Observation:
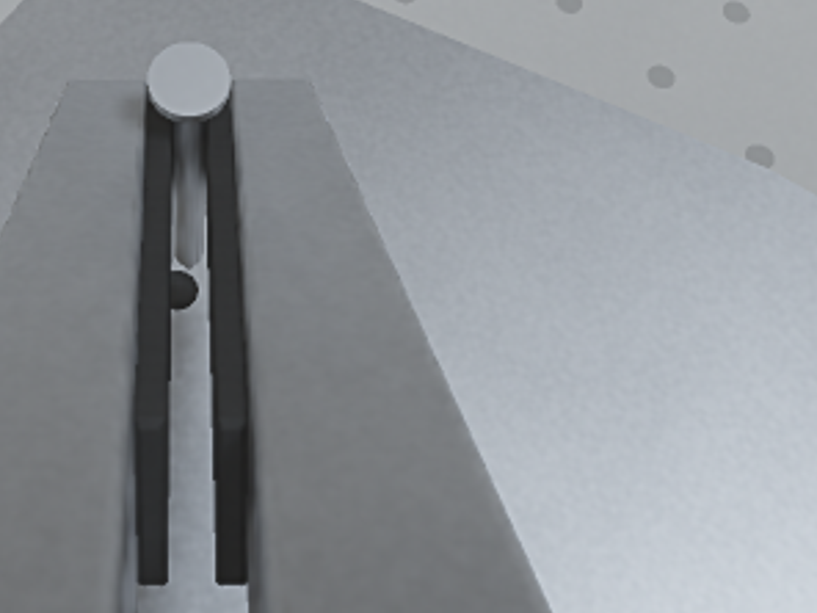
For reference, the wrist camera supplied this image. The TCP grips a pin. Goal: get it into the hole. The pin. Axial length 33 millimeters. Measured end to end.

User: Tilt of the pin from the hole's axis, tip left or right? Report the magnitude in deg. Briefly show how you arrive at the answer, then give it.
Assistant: Tip at (188, 267)
30 mm back along its center line: (188, 102)
If it were straight, that would be at (187, 66)
The difference has a component of 1.1 px right
At about 15.21 px/mm, that's 1.1 / 15.21 = 0.1 mm
Its rear end leans asin(0.1 / 30) = 0° that way
=> 0 deg
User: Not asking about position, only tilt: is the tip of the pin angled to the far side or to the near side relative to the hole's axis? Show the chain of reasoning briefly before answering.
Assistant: If it were straight, the pin would be seen about 26° from end-on
It's seen about 21° from end-on
Its rear end leans 26 - 21 = 5° to the near side, so its tip points to the far side
=> Far side
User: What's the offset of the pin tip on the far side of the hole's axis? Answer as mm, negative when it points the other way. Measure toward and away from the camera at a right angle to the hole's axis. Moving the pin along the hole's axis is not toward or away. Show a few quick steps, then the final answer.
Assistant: Tip at (188, 267), hole at (177, 290)
Gap along the axis ≈ 1.7 mm
Pushed straight in, it lands at (188, 277)
Its miss has a component of 13.0 px to the far side
Scale that way ≈ 11.36 px/mm
Offset = 13.0 / 11.36 = 1.1 mm
=> 1.1
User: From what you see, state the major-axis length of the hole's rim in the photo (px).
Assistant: 43
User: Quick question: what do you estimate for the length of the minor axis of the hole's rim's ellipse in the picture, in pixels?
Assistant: 40
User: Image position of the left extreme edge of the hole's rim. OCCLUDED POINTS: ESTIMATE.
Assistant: (155, 290)
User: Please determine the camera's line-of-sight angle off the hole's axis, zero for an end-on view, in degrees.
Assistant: 25
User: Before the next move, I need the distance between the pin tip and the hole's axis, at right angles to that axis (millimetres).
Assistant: 1.5
